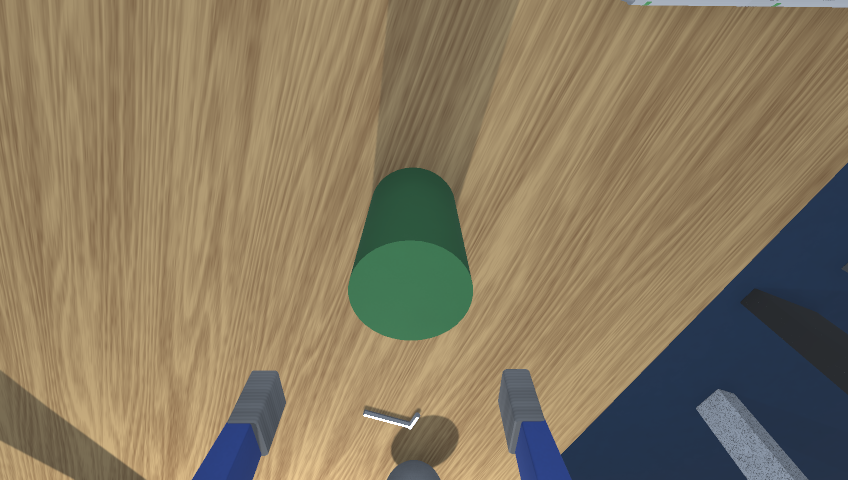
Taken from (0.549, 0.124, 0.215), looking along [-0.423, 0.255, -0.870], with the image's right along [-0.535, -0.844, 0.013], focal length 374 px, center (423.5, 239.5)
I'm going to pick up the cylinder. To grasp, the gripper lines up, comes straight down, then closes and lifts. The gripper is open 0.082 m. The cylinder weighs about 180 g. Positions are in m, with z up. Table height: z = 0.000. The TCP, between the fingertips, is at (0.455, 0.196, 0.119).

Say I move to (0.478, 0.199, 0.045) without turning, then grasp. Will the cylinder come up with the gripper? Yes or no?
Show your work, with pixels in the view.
Open fingertips: (292, 246) and (448, 246)
Their height above the table: 0.045 m
Way in: a finger hits the cylinder at (458, 281).
Answer: No

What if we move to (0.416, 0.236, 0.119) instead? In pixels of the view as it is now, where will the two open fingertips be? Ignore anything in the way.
(277, 470) and (459, 468)

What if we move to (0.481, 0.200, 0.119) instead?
(222, 349) and (456, 348)

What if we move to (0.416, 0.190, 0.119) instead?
(359, 434) and (555, 432)

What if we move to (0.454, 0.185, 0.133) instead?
(298, 410) and (539, 409)

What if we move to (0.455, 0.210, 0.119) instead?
(256, 400) and (468, 398)

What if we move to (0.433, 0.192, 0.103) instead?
(337, 380) and (524, 379)

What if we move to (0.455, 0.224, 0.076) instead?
(268, 335) and (433, 335)
